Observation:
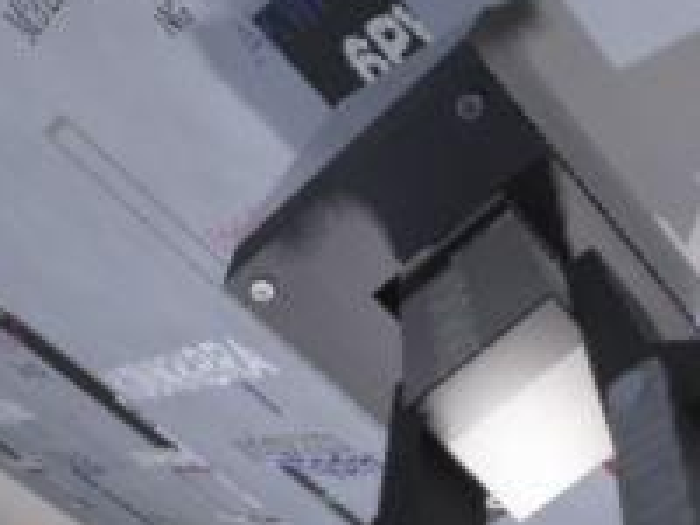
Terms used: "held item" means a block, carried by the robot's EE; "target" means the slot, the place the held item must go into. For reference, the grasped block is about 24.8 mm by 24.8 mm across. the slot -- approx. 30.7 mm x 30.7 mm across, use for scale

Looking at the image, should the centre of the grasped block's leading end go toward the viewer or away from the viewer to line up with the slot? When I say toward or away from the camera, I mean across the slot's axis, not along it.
away

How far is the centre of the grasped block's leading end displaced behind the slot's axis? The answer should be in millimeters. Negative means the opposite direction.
-5.2

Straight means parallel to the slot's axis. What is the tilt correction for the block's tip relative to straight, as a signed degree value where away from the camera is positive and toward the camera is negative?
-6°

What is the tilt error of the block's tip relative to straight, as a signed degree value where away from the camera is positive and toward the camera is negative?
+6°

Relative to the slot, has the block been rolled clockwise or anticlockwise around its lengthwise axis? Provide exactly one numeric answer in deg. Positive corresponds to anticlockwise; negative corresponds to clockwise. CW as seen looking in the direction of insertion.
-1
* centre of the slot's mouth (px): (480, 298)
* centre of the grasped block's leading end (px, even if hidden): (490, 281)
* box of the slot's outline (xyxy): [370, 193, 588, 391]
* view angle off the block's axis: 20 deg
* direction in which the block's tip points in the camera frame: [-0.05, -0.42, 0.91]
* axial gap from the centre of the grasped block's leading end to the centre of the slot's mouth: 4.2 mm
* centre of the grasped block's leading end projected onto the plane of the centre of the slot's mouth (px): (488, 272)
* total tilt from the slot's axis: 6 deg
